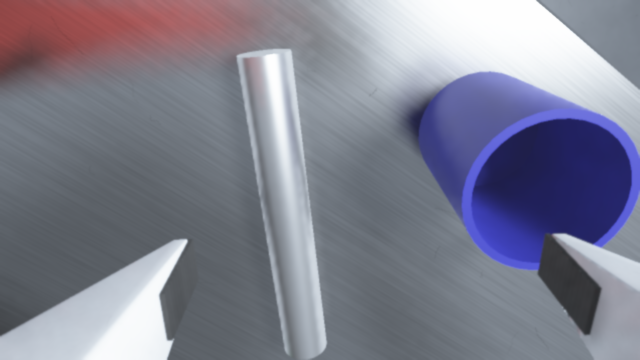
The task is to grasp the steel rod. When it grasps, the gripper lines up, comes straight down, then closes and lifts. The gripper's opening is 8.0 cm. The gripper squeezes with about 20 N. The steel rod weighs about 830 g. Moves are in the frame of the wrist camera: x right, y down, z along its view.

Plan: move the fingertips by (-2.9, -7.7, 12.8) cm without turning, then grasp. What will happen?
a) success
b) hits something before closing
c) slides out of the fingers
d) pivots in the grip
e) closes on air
d

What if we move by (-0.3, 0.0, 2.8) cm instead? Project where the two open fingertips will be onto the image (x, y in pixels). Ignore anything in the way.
(211, 242) and (484, 238)

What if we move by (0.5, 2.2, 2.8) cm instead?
(239, 317) and (512, 313)
